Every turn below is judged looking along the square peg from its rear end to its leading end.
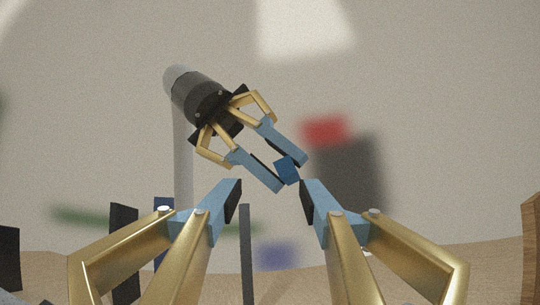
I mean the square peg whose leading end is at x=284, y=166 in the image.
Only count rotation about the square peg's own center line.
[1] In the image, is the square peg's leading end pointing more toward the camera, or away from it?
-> toward
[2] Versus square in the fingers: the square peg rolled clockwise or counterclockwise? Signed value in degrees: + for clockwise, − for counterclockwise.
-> -22.5
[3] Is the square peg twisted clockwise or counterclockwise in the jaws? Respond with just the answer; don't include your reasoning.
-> counterclockwise
